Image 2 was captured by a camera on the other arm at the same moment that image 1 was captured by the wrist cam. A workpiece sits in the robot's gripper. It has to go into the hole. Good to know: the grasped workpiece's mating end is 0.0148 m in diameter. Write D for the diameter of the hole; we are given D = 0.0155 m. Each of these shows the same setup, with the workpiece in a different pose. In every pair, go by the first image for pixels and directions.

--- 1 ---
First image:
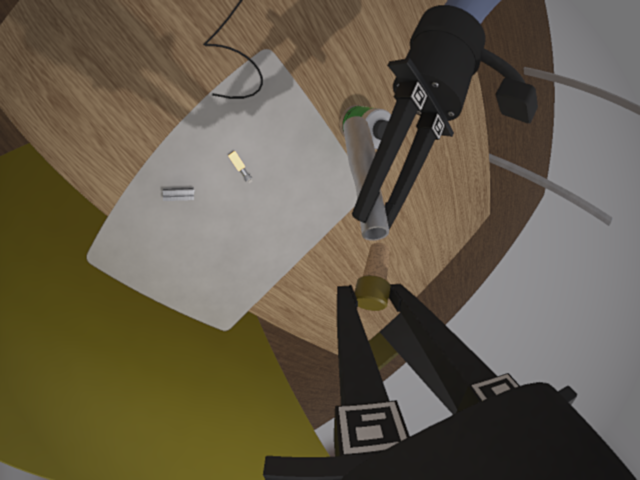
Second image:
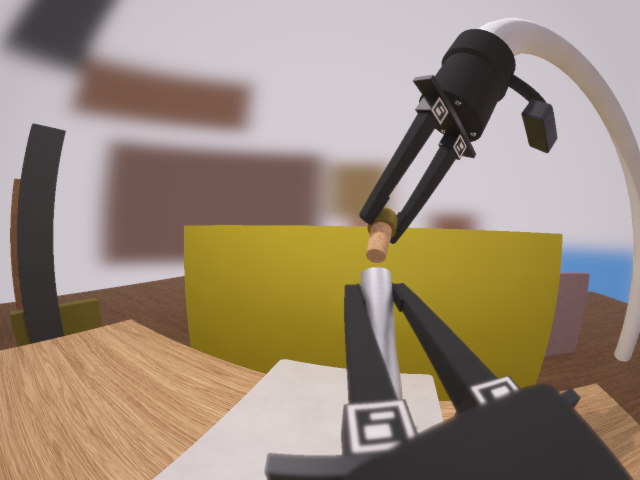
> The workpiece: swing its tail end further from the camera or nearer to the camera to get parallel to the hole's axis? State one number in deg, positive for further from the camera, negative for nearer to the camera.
+9
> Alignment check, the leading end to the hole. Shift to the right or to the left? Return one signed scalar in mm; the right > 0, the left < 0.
-1.5
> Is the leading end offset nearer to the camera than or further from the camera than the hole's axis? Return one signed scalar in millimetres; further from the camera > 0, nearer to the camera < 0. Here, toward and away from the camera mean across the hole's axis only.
-1.5

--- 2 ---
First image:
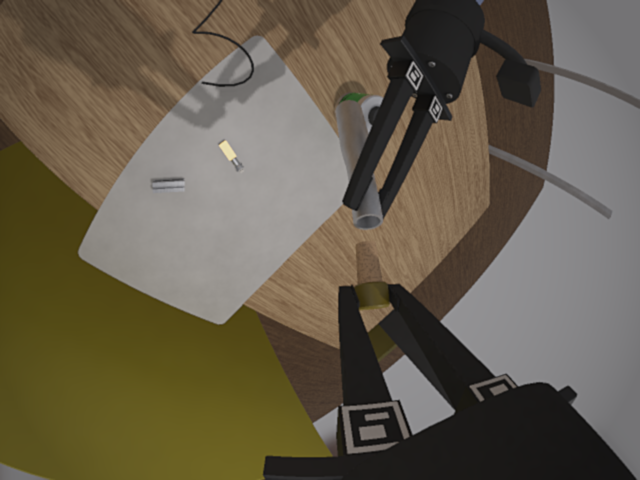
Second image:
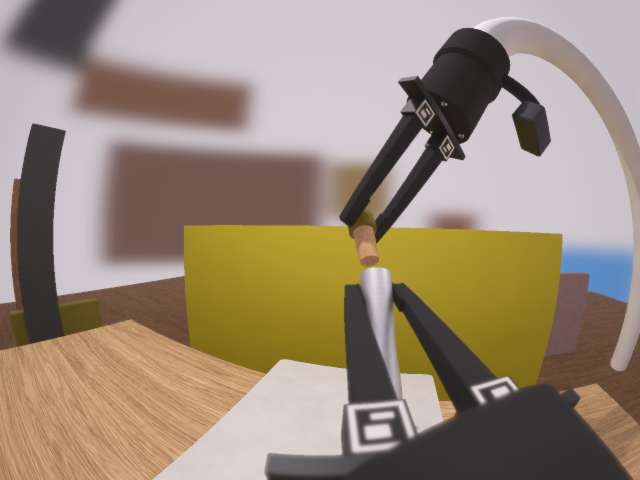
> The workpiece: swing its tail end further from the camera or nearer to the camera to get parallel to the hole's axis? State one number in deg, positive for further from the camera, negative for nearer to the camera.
-8
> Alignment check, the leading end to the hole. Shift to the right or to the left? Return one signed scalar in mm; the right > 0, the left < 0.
+3.5
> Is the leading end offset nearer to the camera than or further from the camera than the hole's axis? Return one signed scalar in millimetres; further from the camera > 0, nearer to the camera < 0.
+4.5

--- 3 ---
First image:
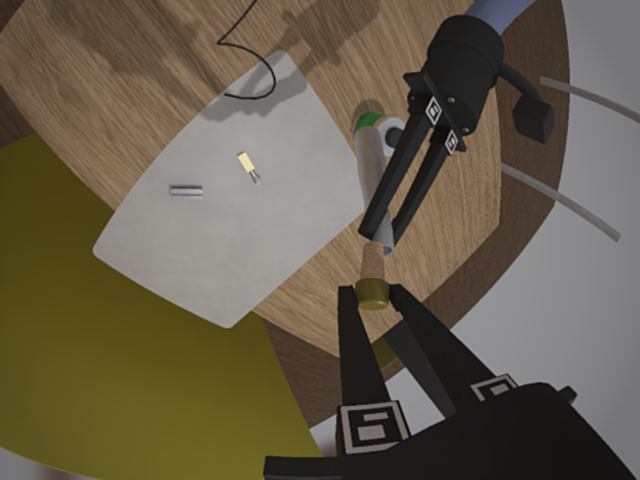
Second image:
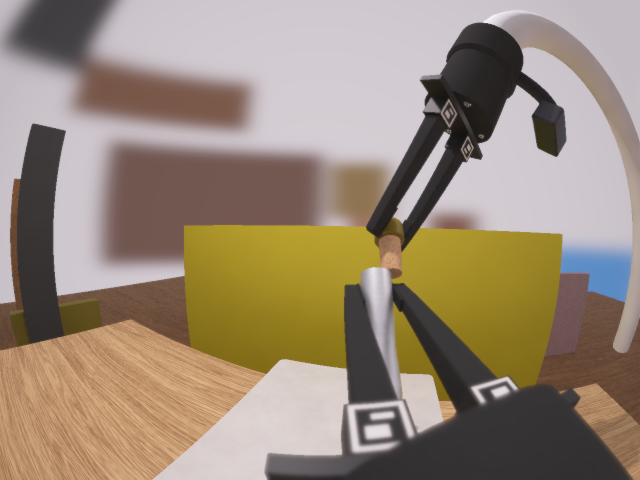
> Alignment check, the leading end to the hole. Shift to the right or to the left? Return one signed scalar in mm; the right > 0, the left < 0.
+4.5
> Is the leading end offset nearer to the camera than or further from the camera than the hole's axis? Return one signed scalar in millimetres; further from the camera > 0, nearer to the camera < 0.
-9.5

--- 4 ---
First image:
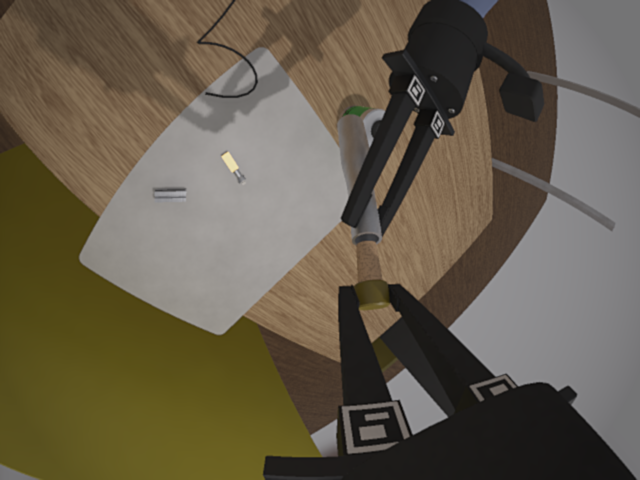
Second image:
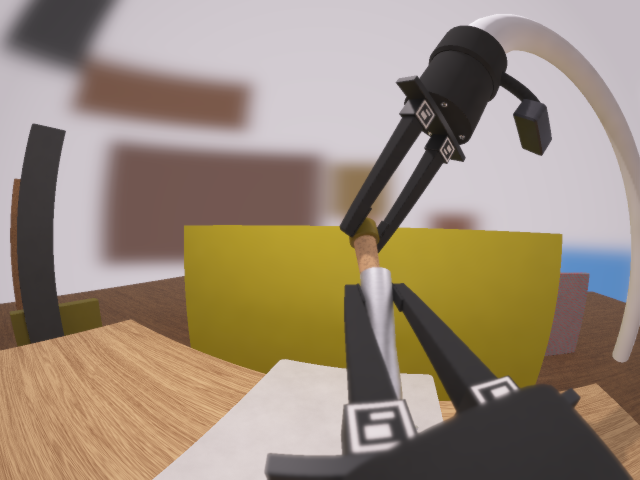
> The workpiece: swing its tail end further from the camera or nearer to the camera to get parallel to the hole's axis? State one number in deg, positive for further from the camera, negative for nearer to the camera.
-6
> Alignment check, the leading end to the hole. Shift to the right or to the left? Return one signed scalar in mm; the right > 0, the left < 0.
+0.8
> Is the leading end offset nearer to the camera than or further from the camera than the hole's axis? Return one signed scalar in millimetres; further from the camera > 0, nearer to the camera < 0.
+3.6
